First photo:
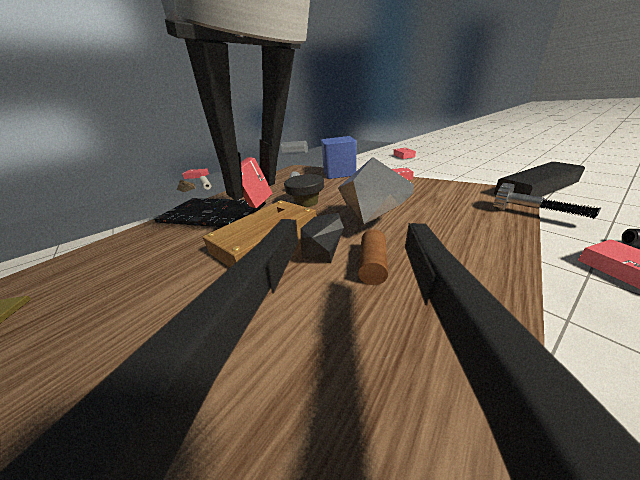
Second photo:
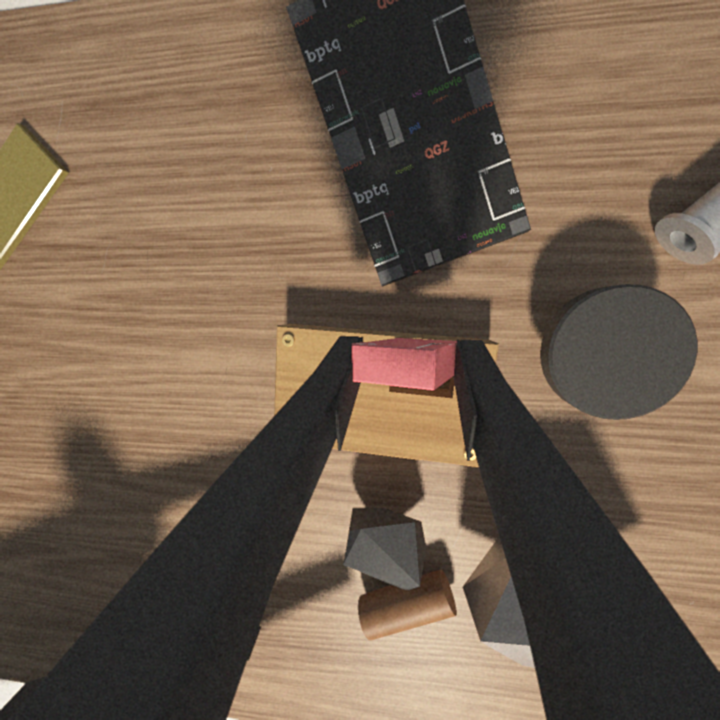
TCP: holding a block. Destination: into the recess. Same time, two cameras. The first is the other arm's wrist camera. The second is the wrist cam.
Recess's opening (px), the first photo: [270, 213]
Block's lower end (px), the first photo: [261, 200]
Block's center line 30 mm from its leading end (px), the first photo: [245, 172]
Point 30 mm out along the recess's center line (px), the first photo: [263, 181]
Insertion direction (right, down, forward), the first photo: [0.09, 0.84, 0.53]
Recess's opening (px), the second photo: [421, 380]
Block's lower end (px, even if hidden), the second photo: [427, 353]
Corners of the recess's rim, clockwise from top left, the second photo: [391, 361], [456, 367], [452, 398], [388, 392]
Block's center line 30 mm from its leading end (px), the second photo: [400, 363]
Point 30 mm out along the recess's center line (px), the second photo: [423, 398]
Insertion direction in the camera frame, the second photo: [0.14, -0.15, 0.98]
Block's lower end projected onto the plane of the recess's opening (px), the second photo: [426, 350]
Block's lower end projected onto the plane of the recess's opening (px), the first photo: [263, 210]
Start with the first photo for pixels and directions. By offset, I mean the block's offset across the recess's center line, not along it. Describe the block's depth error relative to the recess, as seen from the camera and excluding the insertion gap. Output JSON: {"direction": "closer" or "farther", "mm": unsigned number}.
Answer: {"direction": "farther", "mm": 10.0}
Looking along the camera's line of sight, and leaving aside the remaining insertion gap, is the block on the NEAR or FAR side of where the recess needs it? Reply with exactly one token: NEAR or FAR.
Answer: FAR
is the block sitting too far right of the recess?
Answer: no
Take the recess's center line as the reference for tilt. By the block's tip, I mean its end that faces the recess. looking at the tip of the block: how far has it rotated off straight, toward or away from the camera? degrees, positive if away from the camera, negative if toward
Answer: +9°
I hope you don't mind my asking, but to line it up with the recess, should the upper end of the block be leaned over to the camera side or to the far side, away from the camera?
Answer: Far side
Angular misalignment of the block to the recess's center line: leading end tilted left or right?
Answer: Right
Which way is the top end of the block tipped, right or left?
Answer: It's tipped left.
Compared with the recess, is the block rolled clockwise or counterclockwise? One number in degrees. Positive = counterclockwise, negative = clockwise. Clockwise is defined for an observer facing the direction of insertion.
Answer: 3
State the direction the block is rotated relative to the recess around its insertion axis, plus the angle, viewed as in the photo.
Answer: counterclockwise, 3°
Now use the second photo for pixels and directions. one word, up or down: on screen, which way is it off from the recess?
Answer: up
